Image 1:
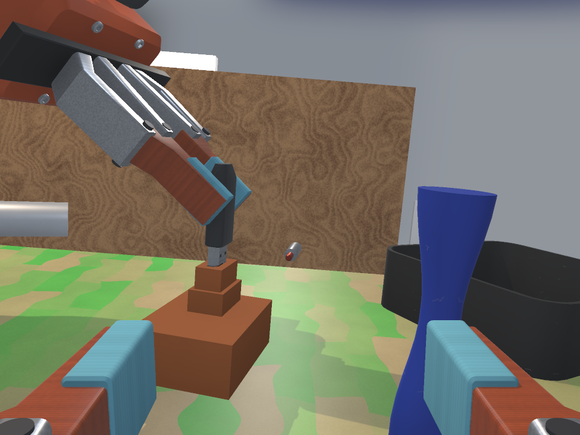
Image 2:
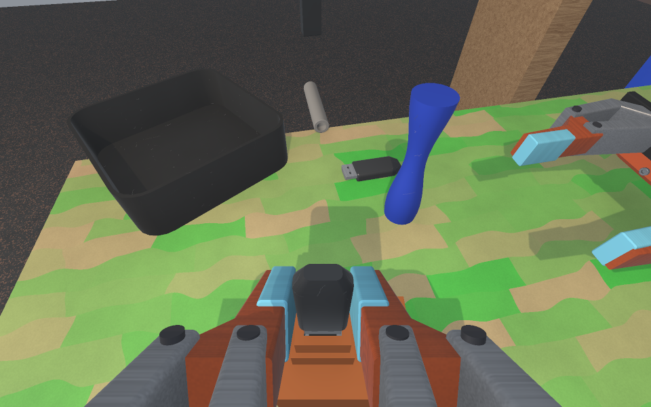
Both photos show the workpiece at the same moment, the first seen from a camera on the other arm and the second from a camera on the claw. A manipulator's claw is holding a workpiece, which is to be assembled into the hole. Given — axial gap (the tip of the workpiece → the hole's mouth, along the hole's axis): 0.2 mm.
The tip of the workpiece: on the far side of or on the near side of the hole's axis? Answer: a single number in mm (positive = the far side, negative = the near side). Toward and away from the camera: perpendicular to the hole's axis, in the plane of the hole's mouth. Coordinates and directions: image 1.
0.0
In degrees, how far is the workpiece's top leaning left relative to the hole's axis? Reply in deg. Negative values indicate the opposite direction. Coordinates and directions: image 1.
0
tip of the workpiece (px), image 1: (217, 262)
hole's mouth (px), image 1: (217, 263)
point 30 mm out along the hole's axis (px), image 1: (221, 198)
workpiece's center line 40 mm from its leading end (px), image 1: (223, 175)
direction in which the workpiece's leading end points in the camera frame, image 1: [-0.08, 0.98, 0.15]
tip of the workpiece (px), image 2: (322, 328)
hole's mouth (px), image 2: (322, 328)
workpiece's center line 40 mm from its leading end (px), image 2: (323, 280)
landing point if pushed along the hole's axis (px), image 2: (322, 328)
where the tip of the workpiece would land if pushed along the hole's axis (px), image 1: (217, 263)
